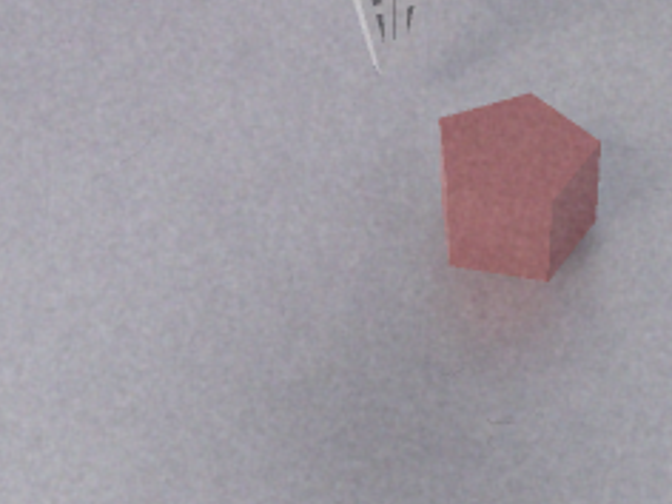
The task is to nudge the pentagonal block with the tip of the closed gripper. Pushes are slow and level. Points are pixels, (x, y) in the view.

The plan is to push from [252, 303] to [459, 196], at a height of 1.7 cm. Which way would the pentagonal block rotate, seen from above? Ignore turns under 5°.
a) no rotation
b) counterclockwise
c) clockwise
a
